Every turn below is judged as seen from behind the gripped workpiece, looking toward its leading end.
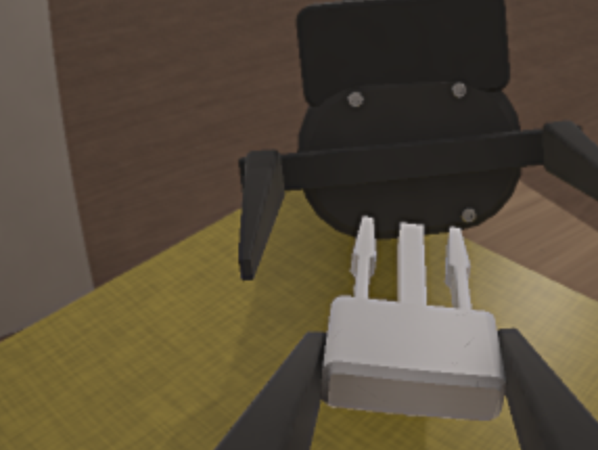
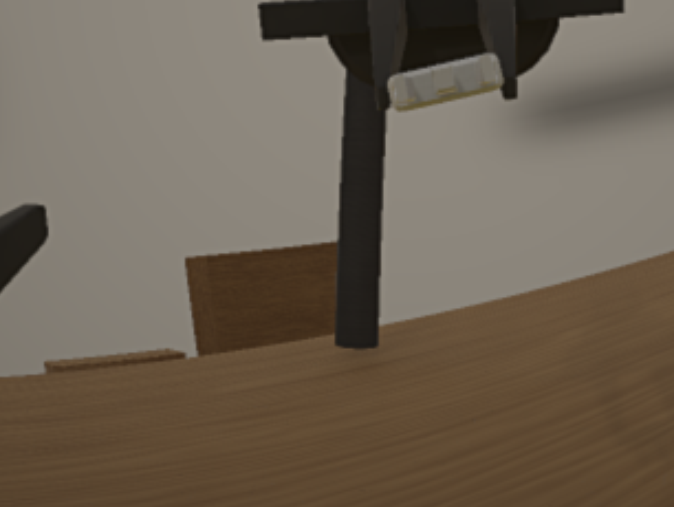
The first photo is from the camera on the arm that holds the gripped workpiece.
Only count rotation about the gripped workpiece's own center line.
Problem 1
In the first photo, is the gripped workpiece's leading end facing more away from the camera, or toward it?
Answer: Away
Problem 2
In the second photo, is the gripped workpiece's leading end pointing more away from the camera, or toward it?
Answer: Toward
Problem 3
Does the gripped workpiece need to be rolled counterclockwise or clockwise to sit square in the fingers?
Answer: Counterclockwise
